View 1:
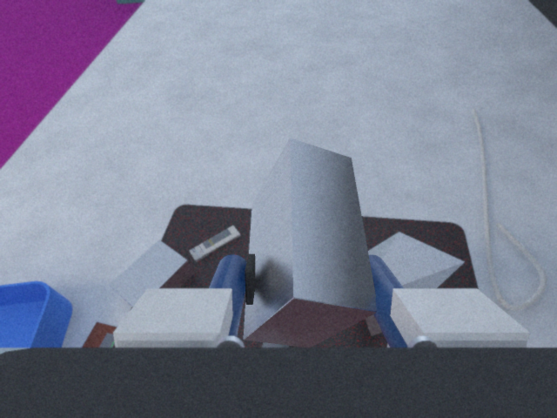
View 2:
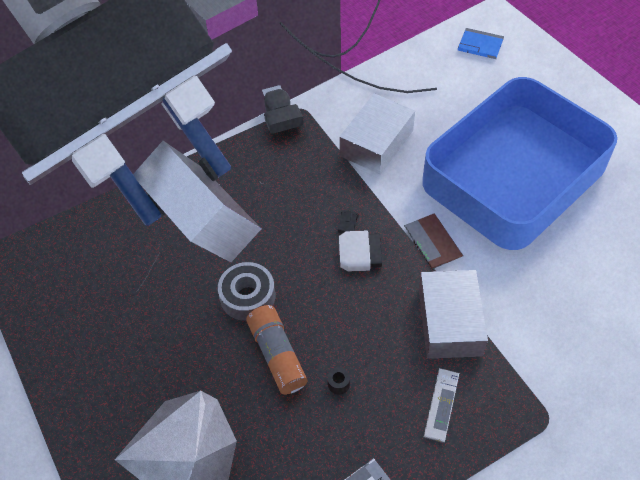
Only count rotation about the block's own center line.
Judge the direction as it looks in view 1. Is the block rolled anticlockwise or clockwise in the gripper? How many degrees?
clockwise, 22.5°
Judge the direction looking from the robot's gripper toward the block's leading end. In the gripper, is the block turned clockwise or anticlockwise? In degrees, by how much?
clockwise, 22.5°
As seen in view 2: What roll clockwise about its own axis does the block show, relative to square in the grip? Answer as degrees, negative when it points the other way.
-22.5
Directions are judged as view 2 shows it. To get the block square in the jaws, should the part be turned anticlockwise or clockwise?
clockwise
